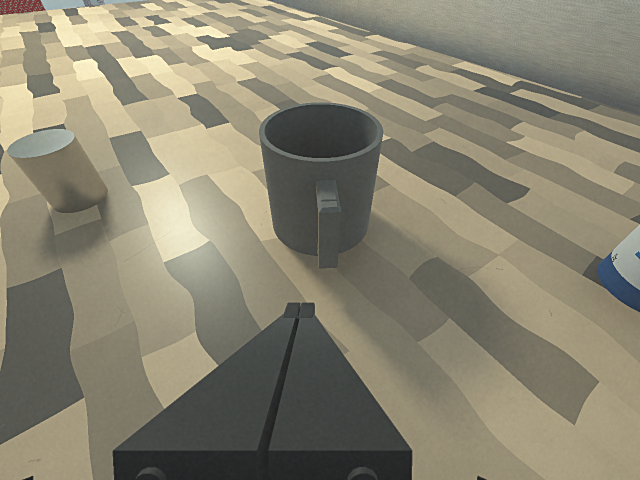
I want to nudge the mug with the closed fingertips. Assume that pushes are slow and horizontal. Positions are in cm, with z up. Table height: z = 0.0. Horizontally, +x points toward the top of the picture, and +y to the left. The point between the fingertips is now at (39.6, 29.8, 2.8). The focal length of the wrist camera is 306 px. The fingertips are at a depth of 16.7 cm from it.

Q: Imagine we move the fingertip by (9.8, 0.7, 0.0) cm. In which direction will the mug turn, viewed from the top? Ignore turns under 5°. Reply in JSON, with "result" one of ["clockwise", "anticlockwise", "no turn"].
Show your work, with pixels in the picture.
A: The push goes from (301, 313) to (297, 199).
In the picture, it goes mostly up.
The center of mass is at (321, 191). Projected to the push's height, it's at (321, 198).
The push's line passes left of the center of mass.
Pushing up, left of the center of mass, turns it clockwise.
Answer: {"result": "clockwise"}

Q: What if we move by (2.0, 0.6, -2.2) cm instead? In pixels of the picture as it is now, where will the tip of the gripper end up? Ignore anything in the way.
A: (294, 303)

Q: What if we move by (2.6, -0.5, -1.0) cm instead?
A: (311, 284)
